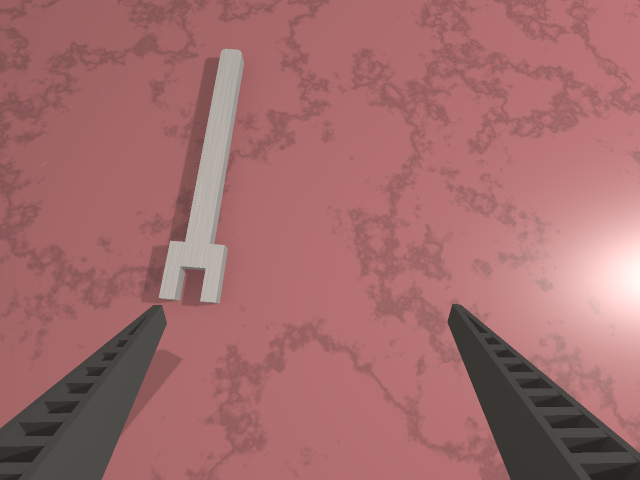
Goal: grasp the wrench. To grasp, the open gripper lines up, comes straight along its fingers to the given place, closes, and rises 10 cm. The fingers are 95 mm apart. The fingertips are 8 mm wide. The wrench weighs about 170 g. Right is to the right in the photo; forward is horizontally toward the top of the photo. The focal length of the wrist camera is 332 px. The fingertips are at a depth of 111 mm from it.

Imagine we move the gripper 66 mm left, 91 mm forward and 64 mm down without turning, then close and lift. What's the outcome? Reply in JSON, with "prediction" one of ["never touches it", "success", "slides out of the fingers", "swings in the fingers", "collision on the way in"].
{"prediction": "never touches it"}

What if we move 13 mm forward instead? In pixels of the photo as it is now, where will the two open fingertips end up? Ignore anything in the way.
(169, 274) and (445, 274)

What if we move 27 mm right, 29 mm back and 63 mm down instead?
(267, 381) and (457, 379)
